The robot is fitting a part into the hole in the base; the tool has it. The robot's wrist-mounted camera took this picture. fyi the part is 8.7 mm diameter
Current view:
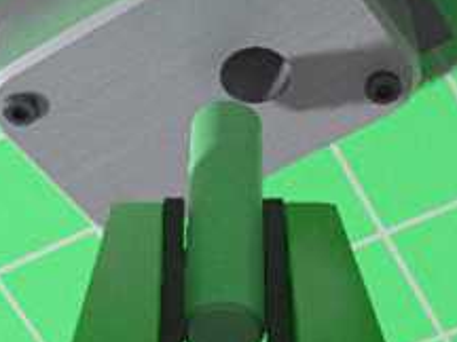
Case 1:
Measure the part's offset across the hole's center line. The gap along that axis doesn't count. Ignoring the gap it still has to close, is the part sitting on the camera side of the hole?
No
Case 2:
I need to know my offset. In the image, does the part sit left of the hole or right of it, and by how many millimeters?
Left of it, 3.7 mm
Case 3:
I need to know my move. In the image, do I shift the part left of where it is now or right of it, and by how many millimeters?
Right of it, 3.7 mm
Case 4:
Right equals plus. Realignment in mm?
3.7 mm
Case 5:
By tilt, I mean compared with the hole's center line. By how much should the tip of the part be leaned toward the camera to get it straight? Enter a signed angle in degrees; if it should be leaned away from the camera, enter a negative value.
3°
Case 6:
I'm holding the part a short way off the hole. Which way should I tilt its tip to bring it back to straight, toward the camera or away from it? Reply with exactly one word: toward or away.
toward
